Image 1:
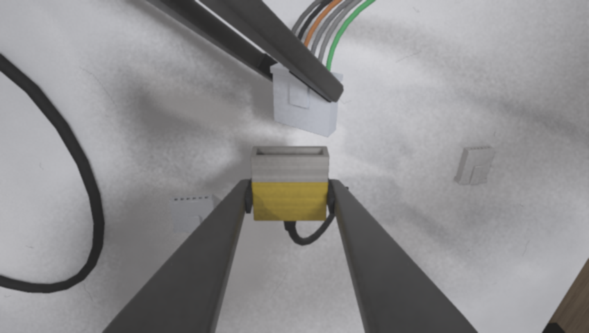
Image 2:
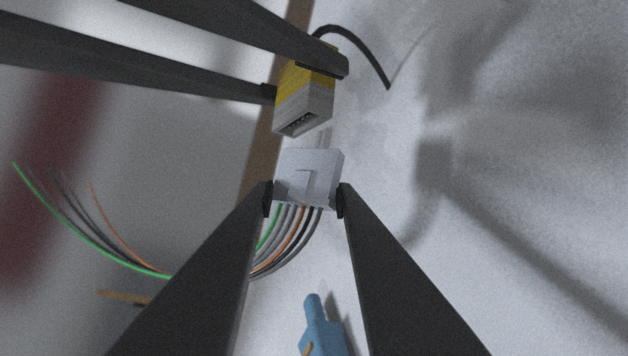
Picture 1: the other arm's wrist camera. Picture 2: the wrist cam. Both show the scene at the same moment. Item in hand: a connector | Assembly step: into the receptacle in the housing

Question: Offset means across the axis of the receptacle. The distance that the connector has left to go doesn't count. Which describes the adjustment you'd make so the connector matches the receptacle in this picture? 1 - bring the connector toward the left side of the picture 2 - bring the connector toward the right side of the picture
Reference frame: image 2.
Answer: 1
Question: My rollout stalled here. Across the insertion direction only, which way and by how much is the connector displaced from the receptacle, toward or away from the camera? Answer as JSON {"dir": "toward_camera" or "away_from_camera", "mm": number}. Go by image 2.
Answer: {"dir": "away_from_camera", "mm": 8.5}
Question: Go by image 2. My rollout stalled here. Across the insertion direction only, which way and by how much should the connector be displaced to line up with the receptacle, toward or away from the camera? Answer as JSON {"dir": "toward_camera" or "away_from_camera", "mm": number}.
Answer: {"dir": "toward_camera", "mm": 8.5}
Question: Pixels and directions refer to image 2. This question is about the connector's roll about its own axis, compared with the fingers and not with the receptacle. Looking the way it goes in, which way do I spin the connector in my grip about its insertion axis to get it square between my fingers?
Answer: Clockwise
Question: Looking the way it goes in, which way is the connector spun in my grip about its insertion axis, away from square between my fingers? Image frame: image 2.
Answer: Counterclockwise
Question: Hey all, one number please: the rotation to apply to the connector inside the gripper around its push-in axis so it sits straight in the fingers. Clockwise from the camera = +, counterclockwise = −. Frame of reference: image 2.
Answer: 27°
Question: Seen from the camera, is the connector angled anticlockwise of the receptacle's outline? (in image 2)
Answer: No
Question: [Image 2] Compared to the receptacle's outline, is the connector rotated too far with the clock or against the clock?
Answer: with
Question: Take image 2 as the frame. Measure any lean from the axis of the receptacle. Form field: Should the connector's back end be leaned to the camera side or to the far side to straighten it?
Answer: The back end should be leaned 4° to the far side.
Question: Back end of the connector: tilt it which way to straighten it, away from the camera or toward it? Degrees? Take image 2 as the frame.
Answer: Away from the camera, 4°
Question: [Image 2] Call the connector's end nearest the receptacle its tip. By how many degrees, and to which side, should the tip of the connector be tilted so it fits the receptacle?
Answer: 8° to the left
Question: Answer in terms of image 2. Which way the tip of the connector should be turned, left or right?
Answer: It should be turned to the left.
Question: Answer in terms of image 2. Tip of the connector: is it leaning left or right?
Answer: Right.
